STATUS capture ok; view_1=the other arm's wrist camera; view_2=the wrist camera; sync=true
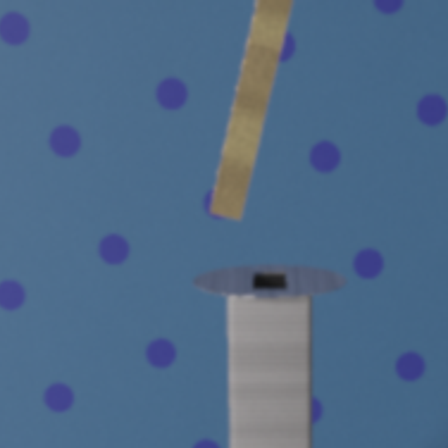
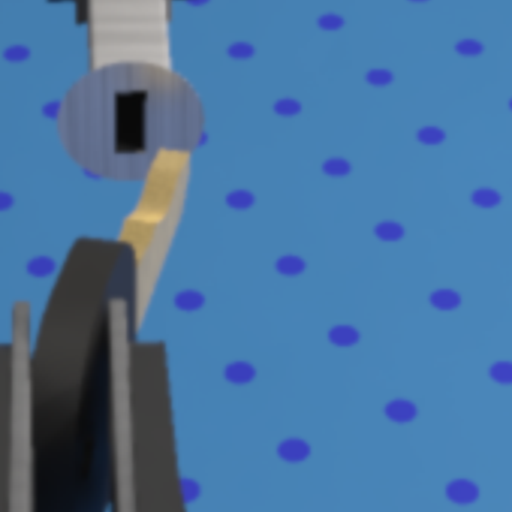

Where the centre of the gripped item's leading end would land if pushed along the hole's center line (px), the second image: (171, 121)
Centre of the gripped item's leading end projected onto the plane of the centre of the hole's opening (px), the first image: (226, 281)
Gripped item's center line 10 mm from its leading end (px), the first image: (255, 85)
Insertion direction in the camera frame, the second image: [0.00, -0.66, 0.76]
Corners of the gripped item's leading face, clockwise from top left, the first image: (211, 206), (241, 213), (240, 220), (209, 213)
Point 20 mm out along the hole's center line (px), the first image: (267, 13)
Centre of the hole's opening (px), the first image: (269, 281)
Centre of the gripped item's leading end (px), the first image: (225, 213)
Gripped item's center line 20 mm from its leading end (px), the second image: (122, 296)
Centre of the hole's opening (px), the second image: (130, 122)
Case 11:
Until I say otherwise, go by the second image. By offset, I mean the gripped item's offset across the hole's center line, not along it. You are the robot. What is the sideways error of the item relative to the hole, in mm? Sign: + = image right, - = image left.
+3.4 mm
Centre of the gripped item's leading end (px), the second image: (174, 160)
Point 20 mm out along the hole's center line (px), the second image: (139, 278)
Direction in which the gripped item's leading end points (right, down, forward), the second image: [0.24, -0.55, 0.80]
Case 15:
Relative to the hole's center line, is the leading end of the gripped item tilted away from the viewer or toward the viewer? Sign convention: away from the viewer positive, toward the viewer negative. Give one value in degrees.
7
